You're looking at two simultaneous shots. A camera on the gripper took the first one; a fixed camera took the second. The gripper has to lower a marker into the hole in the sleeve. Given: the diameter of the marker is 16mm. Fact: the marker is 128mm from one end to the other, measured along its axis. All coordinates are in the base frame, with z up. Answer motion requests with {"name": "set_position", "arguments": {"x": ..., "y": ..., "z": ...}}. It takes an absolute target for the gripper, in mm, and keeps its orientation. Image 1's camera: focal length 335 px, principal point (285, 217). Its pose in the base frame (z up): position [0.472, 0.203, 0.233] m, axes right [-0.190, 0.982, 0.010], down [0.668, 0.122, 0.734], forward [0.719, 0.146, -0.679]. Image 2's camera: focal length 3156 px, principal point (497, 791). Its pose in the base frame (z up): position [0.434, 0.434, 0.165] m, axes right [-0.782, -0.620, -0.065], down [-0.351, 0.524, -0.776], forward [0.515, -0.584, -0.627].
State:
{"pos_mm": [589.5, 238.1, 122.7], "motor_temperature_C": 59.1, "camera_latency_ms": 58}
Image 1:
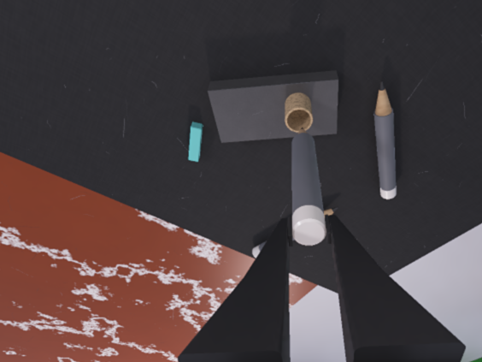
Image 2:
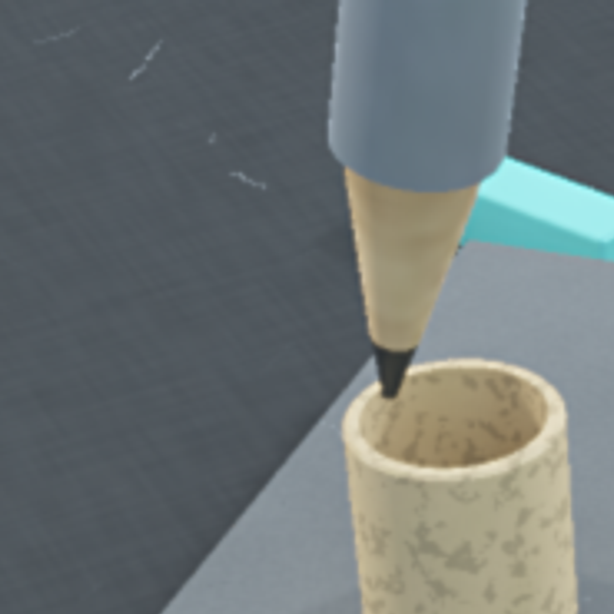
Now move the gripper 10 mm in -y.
{"name": "set_position", "arguments": {"x": 589.5, "y": 228.1, "z": 122.7}}
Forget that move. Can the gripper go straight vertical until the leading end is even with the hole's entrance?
{"name": "set_position", "arguments": {"x": 589.5, "y": 238.1, "z": 120.1}}
